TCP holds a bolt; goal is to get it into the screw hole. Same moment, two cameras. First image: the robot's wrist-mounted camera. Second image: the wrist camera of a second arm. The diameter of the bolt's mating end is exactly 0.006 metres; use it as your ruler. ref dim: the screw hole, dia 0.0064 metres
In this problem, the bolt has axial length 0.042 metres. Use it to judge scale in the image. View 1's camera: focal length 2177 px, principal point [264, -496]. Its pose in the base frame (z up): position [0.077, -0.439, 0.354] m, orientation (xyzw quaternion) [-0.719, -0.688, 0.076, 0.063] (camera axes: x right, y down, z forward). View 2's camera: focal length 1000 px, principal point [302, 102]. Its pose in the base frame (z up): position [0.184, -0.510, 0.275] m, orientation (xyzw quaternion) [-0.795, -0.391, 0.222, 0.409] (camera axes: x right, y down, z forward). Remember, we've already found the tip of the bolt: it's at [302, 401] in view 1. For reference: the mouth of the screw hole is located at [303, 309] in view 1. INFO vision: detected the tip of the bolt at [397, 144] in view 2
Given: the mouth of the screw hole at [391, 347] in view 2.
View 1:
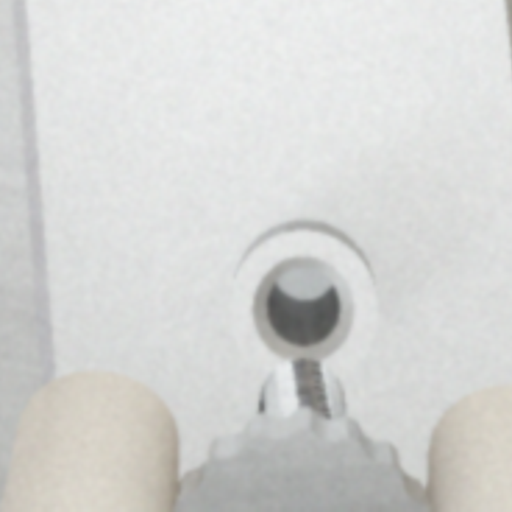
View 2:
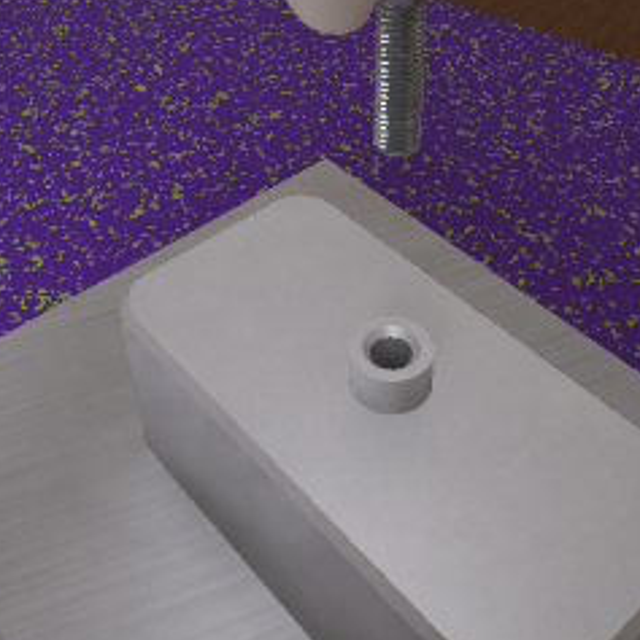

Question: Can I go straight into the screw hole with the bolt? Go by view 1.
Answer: Yes. It's lined up and straight, so push it straight in.
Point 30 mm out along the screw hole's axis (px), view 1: [301, 379]
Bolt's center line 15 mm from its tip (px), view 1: [301, 454]
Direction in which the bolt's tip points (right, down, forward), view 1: [0.02, 0.19, 0.98]
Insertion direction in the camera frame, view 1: [0.02, 0.19, 0.98]
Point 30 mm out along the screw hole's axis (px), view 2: [395, 193]
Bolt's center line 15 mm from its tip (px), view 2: [400, 44]
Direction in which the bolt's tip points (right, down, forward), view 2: [0.03, 0.82, 0.57]
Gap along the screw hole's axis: 38.0 mm
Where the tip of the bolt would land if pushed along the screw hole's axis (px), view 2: [391, 346]
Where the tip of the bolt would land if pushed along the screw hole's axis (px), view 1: [304, 308]
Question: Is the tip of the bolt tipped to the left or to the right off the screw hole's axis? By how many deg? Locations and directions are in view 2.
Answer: 0 deg
